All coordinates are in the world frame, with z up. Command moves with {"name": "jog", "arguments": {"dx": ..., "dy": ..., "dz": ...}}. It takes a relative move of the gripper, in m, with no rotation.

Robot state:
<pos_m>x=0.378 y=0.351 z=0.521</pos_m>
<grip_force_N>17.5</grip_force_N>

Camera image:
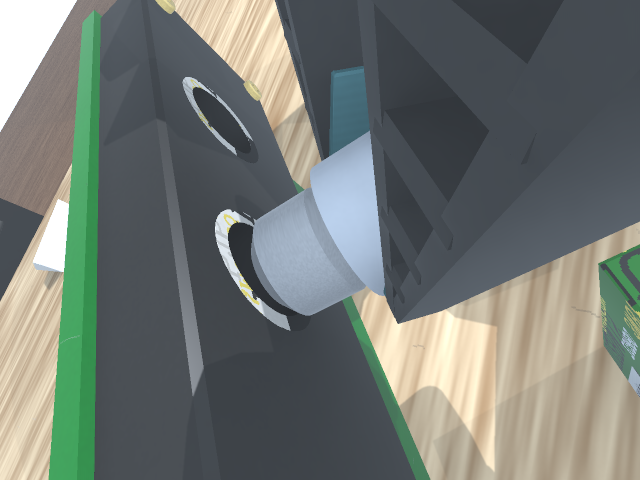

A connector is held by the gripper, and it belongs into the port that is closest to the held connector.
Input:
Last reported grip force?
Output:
17.5 N
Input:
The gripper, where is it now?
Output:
x=0.378 y=0.351 z=0.521
